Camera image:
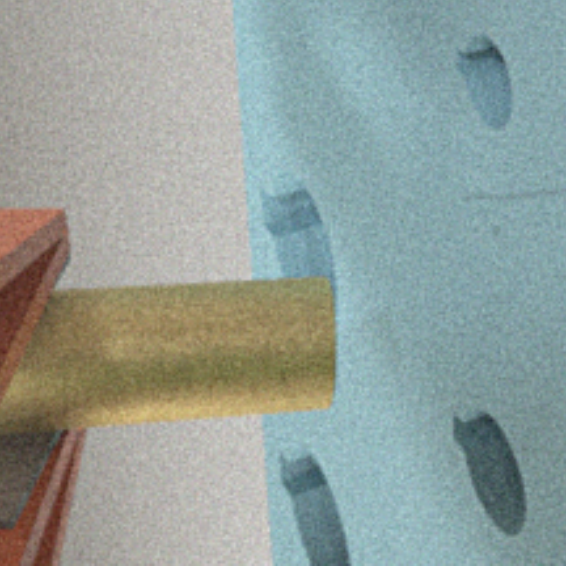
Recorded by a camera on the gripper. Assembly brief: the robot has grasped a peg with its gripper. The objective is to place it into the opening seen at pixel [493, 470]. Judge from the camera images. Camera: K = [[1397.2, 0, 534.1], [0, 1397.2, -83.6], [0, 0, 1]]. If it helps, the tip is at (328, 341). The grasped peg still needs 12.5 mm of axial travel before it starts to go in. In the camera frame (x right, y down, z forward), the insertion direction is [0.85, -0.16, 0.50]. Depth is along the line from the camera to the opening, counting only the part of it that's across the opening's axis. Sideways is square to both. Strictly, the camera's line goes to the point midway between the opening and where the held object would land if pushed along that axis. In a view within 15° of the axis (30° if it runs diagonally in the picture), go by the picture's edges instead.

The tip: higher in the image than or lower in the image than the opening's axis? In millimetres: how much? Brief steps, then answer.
Tip at (328, 341), opening at (493, 470)
Gap along the axis ≈ 12.5 mm
Pushed straight in, it lands at (450, 301)
Its miss has a component of 174.2 px up in the image
Scale that way ≈ 11.12 px/mm
Offset = 174.2 / 11.12 = 15.7 mm
=> 15.7 mm higher

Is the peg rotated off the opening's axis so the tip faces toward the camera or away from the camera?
toward

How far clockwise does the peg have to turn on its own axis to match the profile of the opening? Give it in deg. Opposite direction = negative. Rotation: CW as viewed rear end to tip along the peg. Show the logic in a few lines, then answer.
Across its tip, its midline runs from (324, 397) to (331, 285)
Matched to the opening, that would run from (324, 397) to (331, 285)
So it's rolled about 0°
=> 0

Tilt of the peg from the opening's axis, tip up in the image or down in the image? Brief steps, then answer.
Tip at (328, 341)
20 mm back along its center line: (95, 356)
If it were straight, that would be at (105, 416)
The difference has a component of 62.6 px up in the image
At about 12.1 px/mm, that's 62.6 / 12.1 = 5.2 mm
Its rear end leans asin(5.2 / 20) = 15° that way, so its tip points down in the image
=> down
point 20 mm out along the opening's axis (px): (291, 553)
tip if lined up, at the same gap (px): (370, 521)
